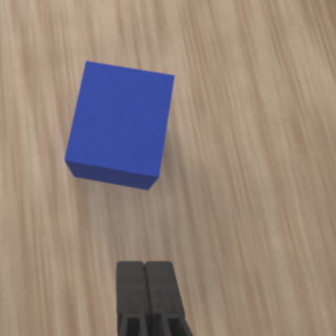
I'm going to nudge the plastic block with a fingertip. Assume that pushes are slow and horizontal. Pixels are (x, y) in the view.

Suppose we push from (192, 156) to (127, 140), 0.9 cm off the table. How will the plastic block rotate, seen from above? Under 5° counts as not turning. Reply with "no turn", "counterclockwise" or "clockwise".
no turn
